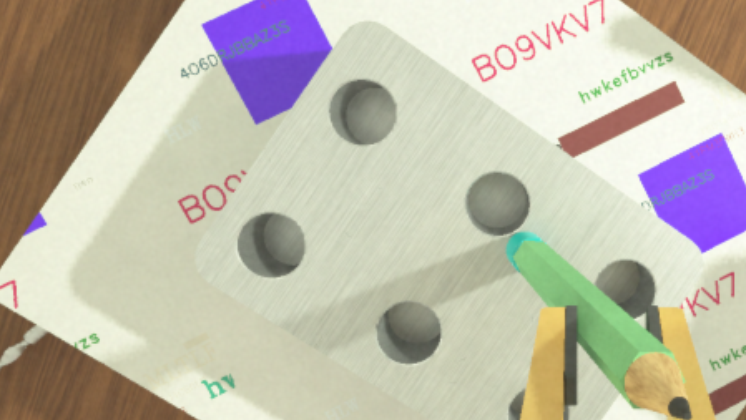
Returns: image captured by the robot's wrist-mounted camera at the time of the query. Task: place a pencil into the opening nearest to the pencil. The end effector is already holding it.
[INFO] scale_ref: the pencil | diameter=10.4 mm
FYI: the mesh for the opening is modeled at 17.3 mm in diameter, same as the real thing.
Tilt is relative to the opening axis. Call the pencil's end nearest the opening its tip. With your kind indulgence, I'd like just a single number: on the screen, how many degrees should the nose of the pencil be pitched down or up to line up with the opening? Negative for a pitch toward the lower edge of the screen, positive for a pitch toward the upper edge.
-4°
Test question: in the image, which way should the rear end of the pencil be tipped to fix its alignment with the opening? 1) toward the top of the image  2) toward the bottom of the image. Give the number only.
1
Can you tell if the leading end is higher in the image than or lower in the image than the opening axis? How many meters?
lower, 0.012 m
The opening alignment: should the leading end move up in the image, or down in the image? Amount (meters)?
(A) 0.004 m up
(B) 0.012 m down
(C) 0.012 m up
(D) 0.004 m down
C
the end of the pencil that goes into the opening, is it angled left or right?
left
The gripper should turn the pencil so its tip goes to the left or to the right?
So the tip goes to the right.
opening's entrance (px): (498, 204)
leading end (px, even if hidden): (524, 249)
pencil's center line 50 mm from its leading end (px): (559, 285)
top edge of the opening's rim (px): (497, 172)
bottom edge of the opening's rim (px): (498, 235)
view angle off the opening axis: 3°
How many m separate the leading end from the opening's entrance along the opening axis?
Can't tell exactly from nearly end-on: about 0.000 to 0.015 m. A look from the side would help.
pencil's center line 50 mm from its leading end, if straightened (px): (532, 271)
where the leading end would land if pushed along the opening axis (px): (524, 249)
